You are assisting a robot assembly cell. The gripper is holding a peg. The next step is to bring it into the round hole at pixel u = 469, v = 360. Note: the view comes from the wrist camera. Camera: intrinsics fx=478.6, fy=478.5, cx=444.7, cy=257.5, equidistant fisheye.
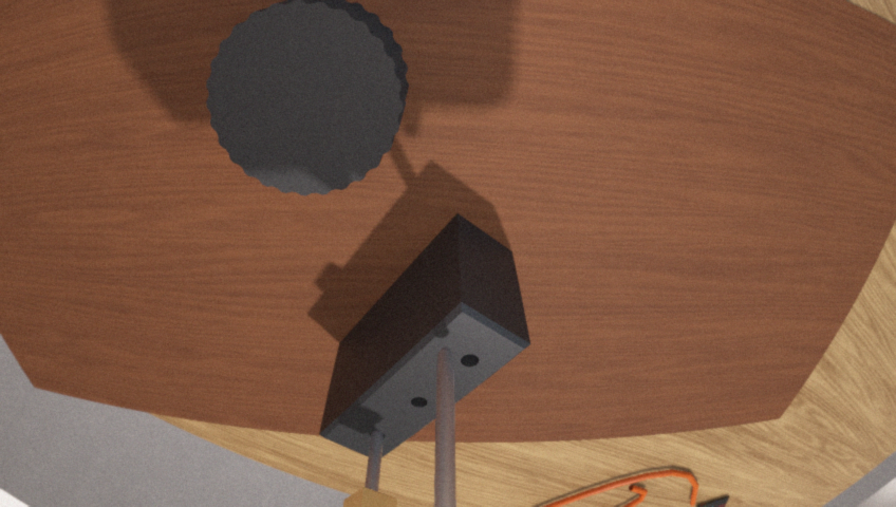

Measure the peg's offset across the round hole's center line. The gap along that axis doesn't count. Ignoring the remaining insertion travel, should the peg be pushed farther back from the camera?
Yes.
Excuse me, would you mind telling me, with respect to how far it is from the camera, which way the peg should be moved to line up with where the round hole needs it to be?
Farther from the camera
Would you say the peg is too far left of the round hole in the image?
Yes
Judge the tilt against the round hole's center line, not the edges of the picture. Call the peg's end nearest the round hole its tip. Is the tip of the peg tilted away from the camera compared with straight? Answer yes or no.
yes
